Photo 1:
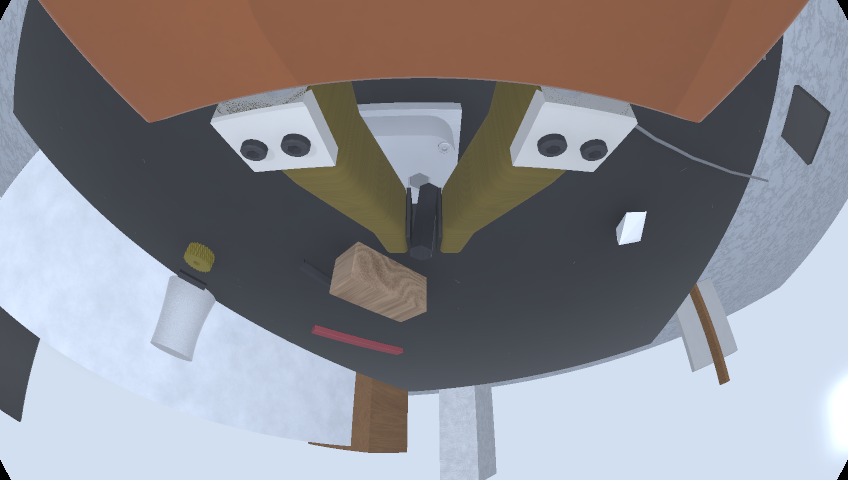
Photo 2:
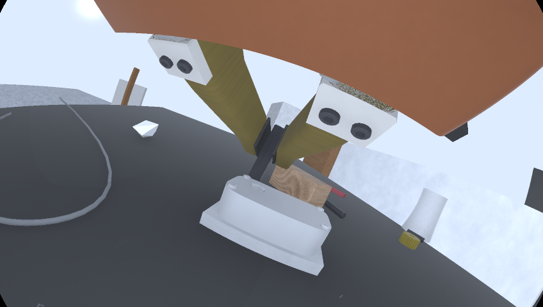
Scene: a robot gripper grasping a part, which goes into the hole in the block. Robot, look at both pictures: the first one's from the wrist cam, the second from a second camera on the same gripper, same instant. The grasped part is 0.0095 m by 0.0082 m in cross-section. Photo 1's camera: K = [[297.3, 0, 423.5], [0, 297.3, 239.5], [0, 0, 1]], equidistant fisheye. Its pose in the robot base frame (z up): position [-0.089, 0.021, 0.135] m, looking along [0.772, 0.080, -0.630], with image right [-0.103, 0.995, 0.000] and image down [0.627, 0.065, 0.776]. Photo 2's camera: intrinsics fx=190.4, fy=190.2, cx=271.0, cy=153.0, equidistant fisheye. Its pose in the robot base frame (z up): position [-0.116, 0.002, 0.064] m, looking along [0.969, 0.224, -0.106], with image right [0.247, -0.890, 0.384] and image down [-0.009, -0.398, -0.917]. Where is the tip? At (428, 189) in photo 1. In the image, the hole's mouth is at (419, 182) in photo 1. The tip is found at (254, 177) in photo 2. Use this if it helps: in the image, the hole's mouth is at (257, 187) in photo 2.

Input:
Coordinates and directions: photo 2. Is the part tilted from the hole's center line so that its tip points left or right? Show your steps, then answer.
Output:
Tip at (254, 177)
30 mm back along its center line: (275, 137)
If it were straight, that would be at (271, 135)
The difference has a component of 4.3 px right
At about 1.58 px/mm, that's 4.3 / 1.58 = 2.7 mm
Its tail end leans asin(2.7 / 30) = 5° that way, so its tip points left
Answer: left
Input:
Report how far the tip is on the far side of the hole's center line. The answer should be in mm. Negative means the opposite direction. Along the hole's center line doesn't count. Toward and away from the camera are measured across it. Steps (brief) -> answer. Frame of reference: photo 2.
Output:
Photo 2: tip at (254, 177), hole at (257, 187)
Photo 1: tip at (428, 189), hole at (419, 182)
Let g be the gap along the axis, d the offset away from photo 2's camera, and s the offset to the right in photo 2
s ≈ -4.5 mm
In photo 2 it looks 4.7 mm out along the axis: 0.96 g + 0.29 d + 0.01 s = 4.7
In photo 1 it looks 3.1 mm out along the axis: 0.64 g + 0.76 d + 0.12 s = 3.1
Solving: g = 4.7 mm, d = 0.8 mm
Answer: 0.8
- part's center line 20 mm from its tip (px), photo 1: (425, 220)
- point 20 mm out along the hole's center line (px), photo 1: (418, 212)
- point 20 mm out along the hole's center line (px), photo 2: (269, 159)
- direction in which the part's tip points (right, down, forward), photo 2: [-0.47, 0.88, 0.12]
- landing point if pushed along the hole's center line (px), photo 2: (251, 184)
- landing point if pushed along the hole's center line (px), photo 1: (428, 183)
